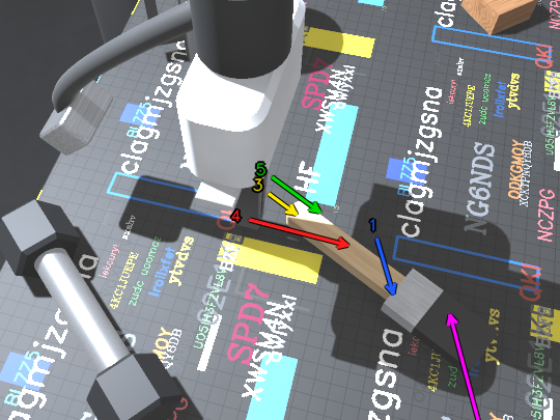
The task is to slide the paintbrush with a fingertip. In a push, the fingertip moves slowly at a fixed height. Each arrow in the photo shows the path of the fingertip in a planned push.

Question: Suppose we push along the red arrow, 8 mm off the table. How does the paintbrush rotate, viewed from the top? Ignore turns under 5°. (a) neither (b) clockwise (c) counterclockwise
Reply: b
